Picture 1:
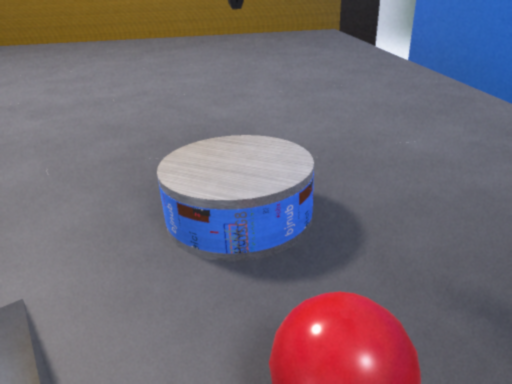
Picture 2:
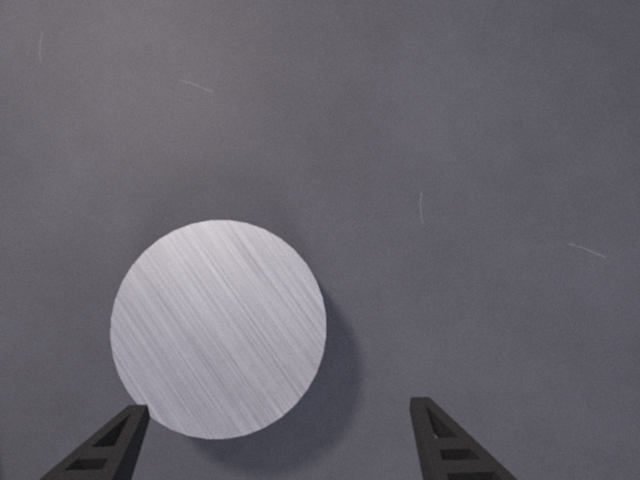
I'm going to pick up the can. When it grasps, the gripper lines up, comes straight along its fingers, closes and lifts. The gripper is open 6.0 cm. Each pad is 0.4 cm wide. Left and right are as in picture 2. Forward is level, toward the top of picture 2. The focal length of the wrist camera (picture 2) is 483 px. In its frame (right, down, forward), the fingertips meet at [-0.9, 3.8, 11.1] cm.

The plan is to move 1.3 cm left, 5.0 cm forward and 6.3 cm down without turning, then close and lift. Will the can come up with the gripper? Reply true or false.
false

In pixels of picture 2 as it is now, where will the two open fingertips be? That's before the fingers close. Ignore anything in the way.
[179, 230] and [341, 226]

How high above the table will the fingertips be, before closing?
5.0 cm
